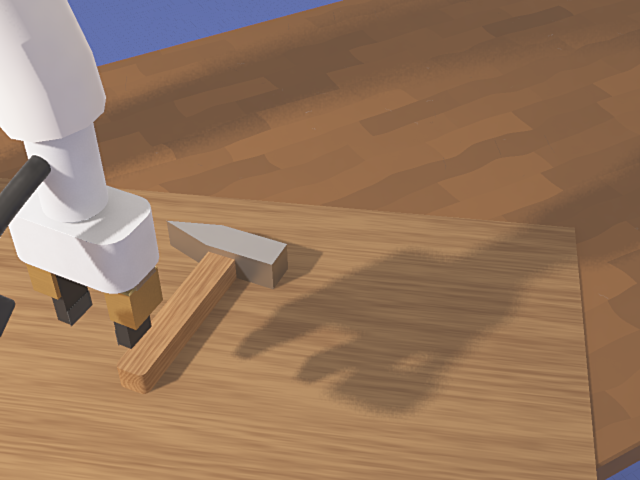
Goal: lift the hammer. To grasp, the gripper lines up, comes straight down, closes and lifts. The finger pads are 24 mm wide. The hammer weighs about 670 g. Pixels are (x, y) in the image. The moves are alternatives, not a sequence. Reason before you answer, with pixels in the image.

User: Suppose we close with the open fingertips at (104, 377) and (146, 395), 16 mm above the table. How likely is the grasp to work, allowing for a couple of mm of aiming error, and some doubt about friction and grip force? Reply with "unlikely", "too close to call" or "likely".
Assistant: Way in: clear.
The fingers overlap it by 6 mm from their tips.
They meet a corner or a slope.
That's too steep for friction to hold.
Answer: unlikely

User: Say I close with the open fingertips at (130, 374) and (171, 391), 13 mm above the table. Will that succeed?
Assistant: Way in: a finger hits the hammer at (125, 371).
Answer: No.
